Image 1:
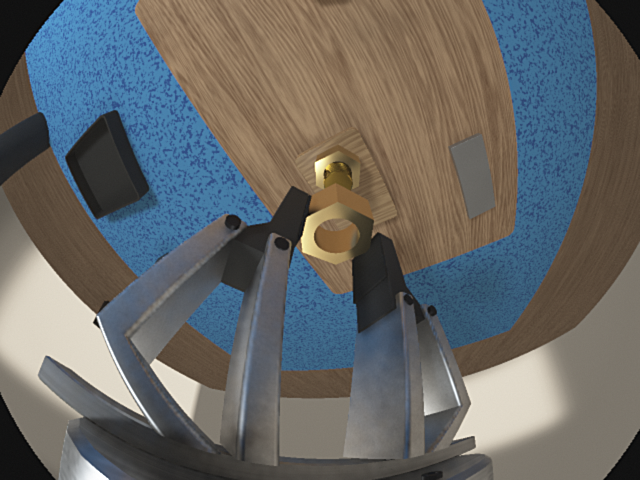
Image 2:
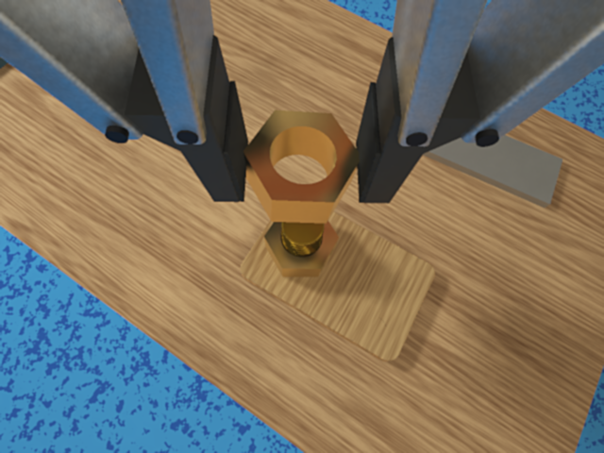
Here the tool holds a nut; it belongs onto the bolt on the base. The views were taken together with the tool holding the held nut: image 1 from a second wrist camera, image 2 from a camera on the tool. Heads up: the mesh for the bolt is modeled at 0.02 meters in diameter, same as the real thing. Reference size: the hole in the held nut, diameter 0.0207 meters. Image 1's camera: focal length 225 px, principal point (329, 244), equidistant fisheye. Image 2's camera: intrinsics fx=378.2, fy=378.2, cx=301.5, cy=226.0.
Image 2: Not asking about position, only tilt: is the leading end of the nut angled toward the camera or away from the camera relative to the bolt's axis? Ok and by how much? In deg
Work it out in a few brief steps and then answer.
If it were straight, the nut would be seen about 28° from end-on
It's seen about 28° from end-on
Its rear end leans 28 - 28 = 0°
Answer: 0°

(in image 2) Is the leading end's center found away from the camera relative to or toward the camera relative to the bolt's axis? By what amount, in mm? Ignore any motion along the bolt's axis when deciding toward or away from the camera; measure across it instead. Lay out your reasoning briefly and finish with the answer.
Image 2: leading end at (299, 180), bolt at (303, 224)
Image 1: leading end at (335, 215), bolt at (338, 184)
Let g be the gap along the axis, d the offset away from image 2's camera, and s the offset to the right in image 2
s ≈ -3.1 mm
In image 2 it looks 15.1 mm out along the axis: 0.37 g + 0.93 d + 0.02 s = 15.1
In image 1 it looks 15.4 mm out along the axis: 0.44 g - 0.71 d + 0.55 s = 15.4
Solving: g = 39.7 mm, d = 0.5 mm
Answer: away, 0.5 mm

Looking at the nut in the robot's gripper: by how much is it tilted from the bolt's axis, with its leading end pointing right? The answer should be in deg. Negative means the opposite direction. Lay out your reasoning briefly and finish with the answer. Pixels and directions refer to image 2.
Leading end at (299, 180)
10 mm back along its center line: (301, 165)
If it were straight, that would be at (300, 165)
The difference has a component of 1.5 px right
At about 3.07 px/mm, that's 1.5 / 3.07 = 0.5 mm
Its rear end leans asin(0.5 / 10) = 3° that way, so its leading end points left
Answer: -3
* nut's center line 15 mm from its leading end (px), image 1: (336, 234)
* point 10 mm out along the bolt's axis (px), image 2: (304, 215)
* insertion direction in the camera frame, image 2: [-0.04, 0.36, 0.93]
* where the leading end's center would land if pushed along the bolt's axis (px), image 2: (296, 222)
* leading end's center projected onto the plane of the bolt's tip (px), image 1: (334, 181)

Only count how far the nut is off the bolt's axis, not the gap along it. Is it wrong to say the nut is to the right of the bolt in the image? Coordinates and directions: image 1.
Yes
